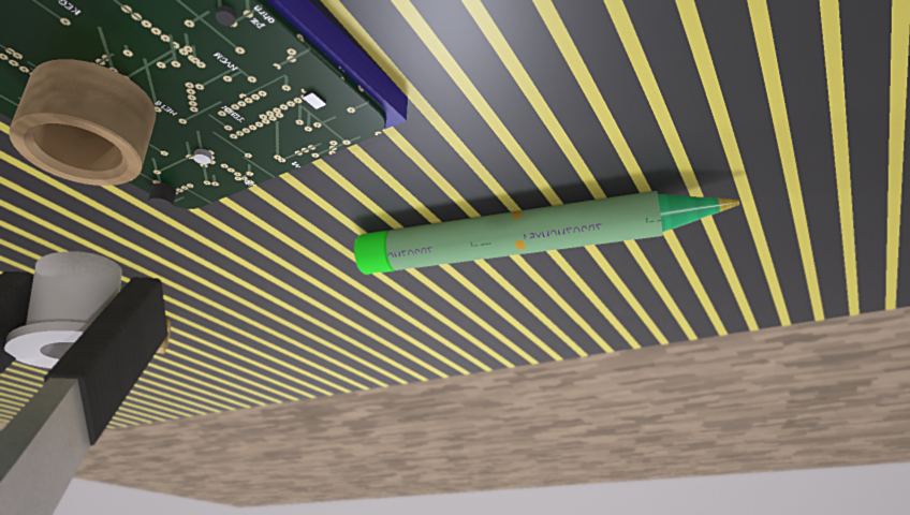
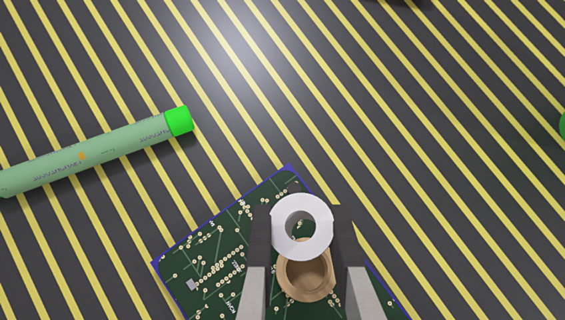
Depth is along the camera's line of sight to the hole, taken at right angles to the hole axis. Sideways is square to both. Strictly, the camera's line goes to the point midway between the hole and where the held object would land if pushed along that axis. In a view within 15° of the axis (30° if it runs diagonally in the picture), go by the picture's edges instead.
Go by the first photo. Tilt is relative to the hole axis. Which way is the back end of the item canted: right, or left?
It's canted right.

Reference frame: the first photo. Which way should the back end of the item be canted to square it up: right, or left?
It should be canted left.

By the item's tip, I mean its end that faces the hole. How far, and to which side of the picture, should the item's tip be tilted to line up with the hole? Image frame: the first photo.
7° to the right

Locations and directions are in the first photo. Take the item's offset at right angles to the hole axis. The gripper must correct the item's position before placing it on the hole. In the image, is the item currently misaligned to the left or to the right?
To the right

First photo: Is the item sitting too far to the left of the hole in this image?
No

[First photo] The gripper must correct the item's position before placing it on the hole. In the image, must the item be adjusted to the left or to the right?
To the left

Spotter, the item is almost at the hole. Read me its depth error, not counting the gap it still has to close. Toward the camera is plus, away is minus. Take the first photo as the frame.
-10.0 mm

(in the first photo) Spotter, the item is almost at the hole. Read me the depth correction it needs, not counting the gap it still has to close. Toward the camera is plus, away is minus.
+10.0 mm
